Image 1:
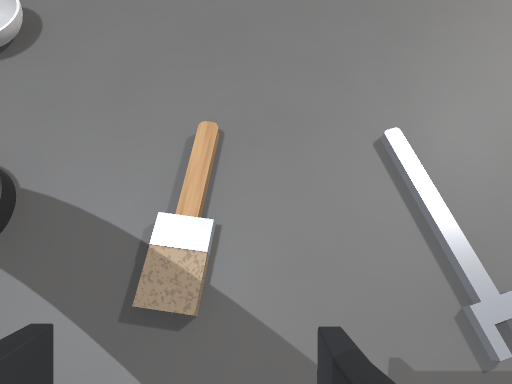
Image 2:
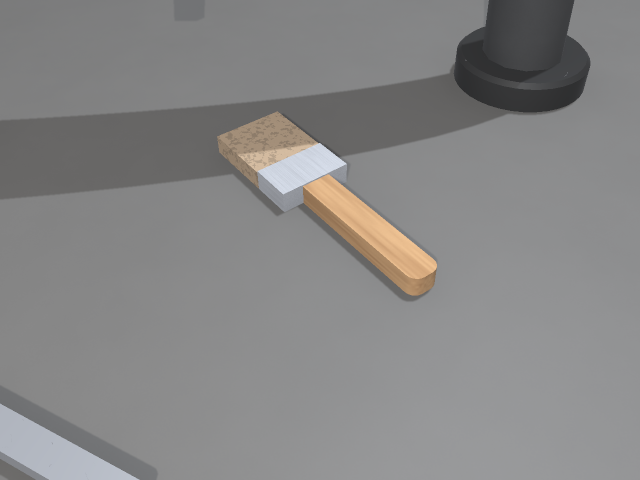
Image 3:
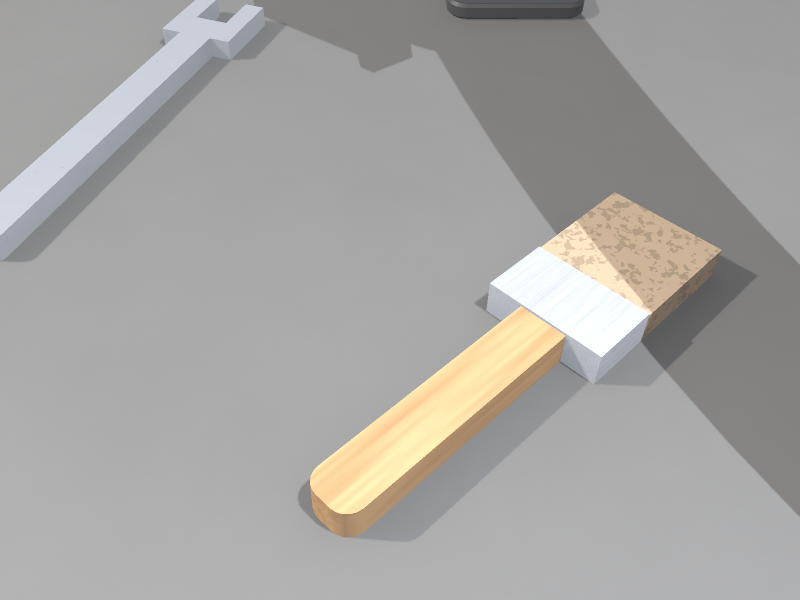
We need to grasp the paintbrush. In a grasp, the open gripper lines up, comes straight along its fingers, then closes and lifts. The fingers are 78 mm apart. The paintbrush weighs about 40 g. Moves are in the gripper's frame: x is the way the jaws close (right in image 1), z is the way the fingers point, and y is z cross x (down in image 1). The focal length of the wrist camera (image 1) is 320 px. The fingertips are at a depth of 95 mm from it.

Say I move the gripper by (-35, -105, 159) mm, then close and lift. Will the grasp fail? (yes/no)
yes

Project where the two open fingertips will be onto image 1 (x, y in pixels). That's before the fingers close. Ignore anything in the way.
(137, 121) and (236, 122)

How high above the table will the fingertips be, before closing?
43 mm

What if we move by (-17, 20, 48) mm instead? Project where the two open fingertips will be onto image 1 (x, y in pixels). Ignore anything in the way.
(83, 350) and (258, 351)

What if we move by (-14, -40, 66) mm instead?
(108, 212) and (264, 214)

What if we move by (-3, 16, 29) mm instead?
(92, 362) and (294, 364)
